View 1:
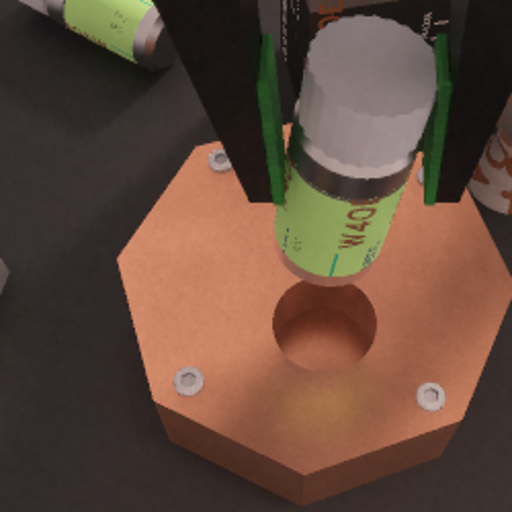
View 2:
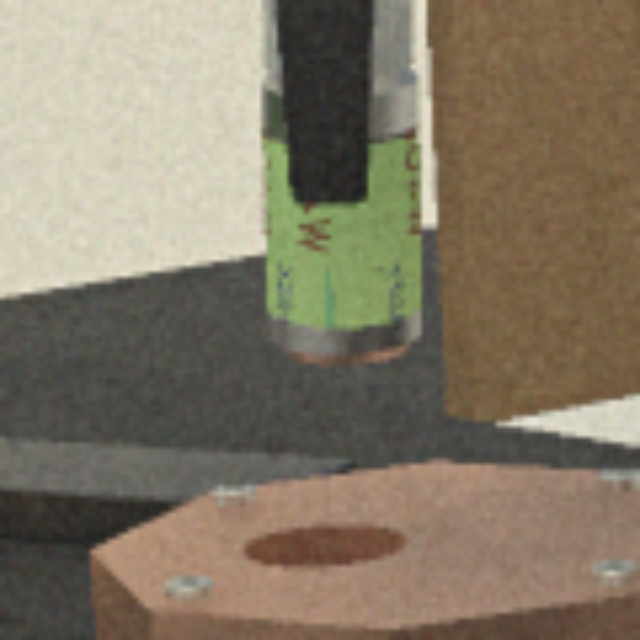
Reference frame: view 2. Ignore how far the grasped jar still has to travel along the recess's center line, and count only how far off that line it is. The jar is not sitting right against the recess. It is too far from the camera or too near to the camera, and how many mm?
Too far from the camera, by 1 mm.
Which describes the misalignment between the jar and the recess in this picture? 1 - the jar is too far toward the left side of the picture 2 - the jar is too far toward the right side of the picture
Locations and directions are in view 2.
2
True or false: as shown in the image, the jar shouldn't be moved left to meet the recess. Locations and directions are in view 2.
False
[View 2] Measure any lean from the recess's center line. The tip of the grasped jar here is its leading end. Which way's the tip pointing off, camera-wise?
Away from the camera.
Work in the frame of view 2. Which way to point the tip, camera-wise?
Toward the camera.
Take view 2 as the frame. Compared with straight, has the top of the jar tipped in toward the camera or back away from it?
It has tipped 5.8 degrees in toward the camera.
